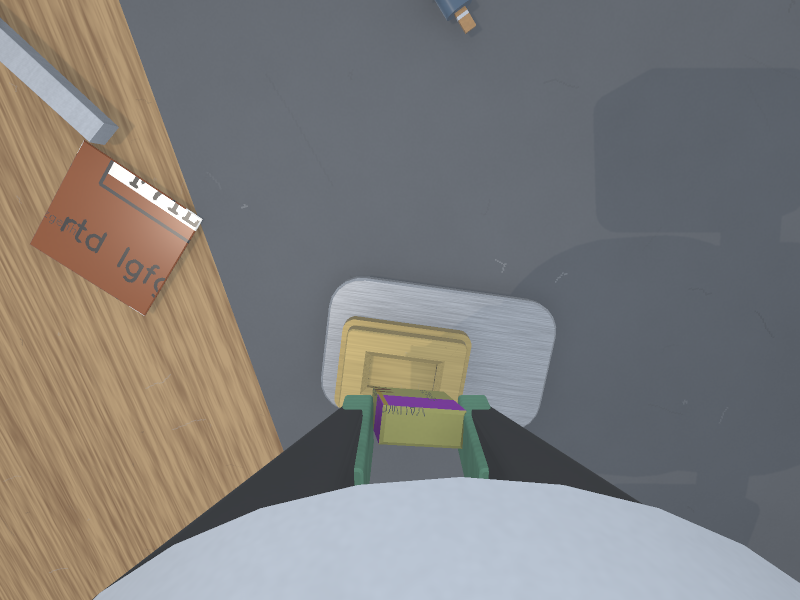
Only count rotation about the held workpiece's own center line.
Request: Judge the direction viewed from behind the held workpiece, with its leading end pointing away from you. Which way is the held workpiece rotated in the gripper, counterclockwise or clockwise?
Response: clockwise

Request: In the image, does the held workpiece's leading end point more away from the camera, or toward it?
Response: away

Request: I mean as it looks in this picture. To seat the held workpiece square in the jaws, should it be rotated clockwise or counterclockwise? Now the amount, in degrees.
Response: 6° counterclockwise

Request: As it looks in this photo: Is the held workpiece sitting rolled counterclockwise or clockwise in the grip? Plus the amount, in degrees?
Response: 6° clockwise

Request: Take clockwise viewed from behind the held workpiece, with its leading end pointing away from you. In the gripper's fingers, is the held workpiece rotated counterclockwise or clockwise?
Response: clockwise
